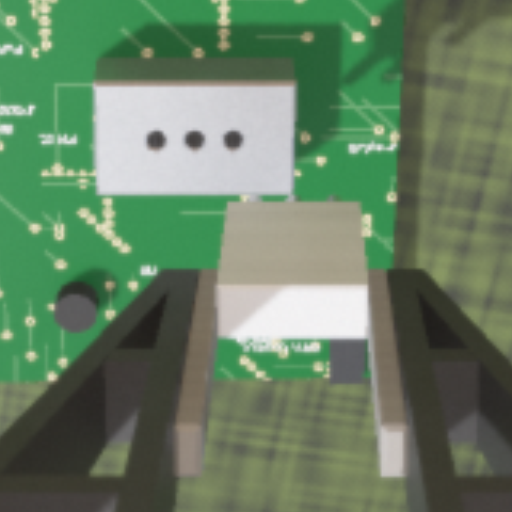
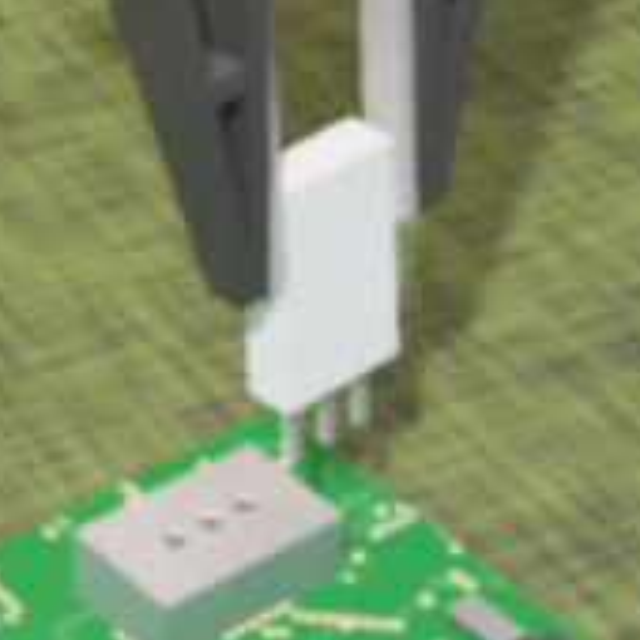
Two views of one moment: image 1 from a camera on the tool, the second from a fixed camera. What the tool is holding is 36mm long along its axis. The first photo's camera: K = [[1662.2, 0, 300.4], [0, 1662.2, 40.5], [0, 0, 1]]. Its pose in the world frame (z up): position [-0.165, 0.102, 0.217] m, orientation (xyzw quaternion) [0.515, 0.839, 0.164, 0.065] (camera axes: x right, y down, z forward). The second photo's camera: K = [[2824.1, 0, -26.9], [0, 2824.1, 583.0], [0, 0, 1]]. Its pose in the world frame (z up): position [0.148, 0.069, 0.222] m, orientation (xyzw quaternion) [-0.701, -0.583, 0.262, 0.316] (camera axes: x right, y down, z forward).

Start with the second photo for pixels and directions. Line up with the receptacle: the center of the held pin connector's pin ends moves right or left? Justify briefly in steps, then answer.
Tip at [327, 437], receptacle at [209, 521]
Gap along the axis ≈ 9.1 mm
Pushed straight in, it lands at [320, 499]
Its miss has a component of 108.3 px right
Scale that way ≈ 8.82 px/mm
Offset = 108.3 / 8.82 = 12.3 mm
=> left

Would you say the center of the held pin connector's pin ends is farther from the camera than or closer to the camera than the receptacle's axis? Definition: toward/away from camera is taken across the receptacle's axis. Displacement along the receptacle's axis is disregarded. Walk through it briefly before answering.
The second photo: tip at [327, 437], receptacle at [209, 521]
The first photo: tip at [293, 201], receptacle at [195, 140]
Let g be the gap along the axis, d the offset away from the second photo's camera, and s the offset to the right in the second photo
s ≈ 12.3 mm
In the second photo it looks 10.3 mm out along the axis: 0.77 g + 0.64 d - 0.02 s = 10.3
In the first photo it looks 7.9 mm out along the axis: 0.4 g - 0.65 d + 0.65 s = 7.9
Solving: g = 9.0 mm, d = 5.7 mm
=> farther

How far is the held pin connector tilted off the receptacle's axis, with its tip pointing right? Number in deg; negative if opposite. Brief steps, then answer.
Tip at [327, 437]
30 mm back along its center line: [316, 207]
If it were straight, that would be at [351, 213]
The difference has a component of 35.1 px left
At about 9.54 px/mm, that's 35.1 / 9.54 = 3.7 mm
Its rear end leans asin(3.7 / 30) = 7° that way, so its tip points right
=> 7
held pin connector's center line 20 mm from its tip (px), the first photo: [293, 258]
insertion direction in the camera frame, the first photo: [-0.06, -0.34, 0.94]
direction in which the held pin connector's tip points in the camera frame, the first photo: [0.00, -0.23, 0.97]
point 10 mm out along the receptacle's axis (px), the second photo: [215, 452]
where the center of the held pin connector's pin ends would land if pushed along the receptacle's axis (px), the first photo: [290, 172]

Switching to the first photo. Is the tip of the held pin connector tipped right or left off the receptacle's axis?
right

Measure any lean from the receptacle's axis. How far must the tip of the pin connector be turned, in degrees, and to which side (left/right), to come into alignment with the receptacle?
3 degrees, left

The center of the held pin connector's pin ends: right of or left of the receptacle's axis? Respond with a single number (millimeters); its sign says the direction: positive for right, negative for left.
12.3
